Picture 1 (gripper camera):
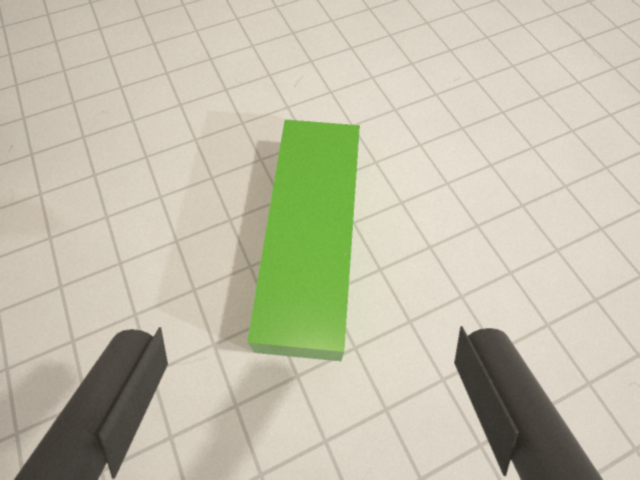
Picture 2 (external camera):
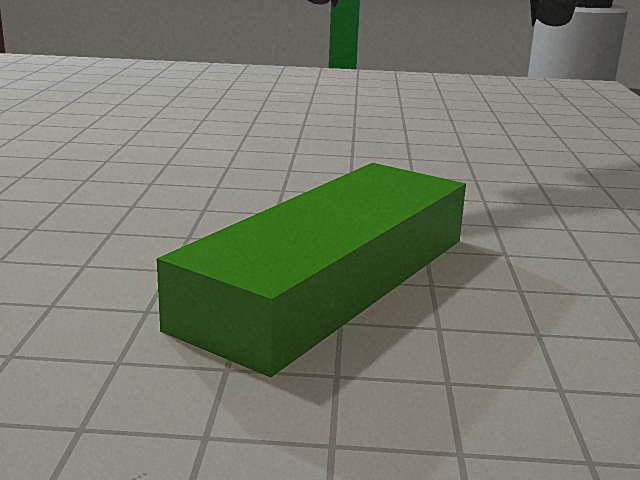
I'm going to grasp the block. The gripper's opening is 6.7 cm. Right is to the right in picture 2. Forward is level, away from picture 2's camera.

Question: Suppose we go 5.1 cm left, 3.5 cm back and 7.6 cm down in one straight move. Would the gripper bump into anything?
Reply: Yes.
